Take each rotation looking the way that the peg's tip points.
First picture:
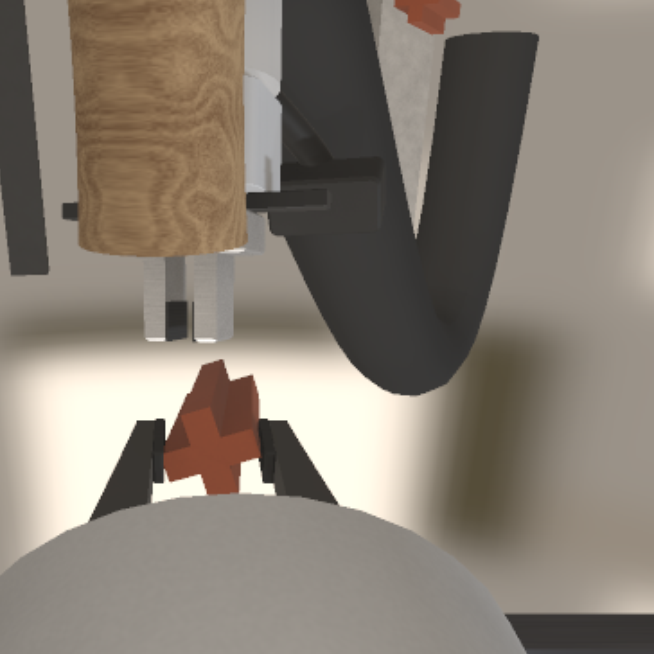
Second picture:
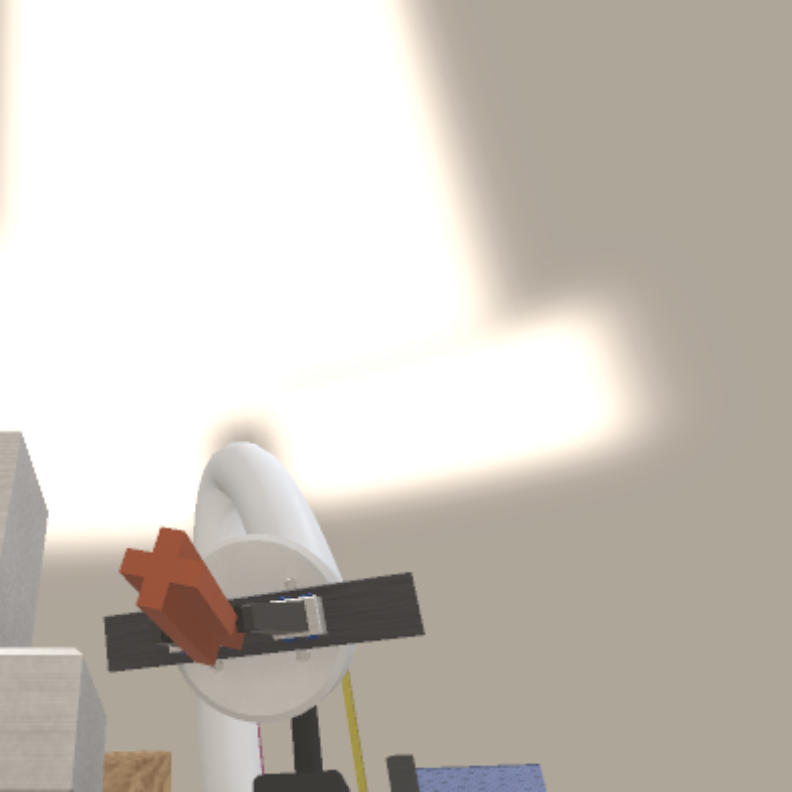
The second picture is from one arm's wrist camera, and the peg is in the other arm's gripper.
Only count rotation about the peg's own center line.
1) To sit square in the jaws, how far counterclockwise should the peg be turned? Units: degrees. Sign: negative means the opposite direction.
-18
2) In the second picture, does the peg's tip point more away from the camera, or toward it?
toward
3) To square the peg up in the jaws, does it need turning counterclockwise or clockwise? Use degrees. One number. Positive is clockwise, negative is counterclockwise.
18
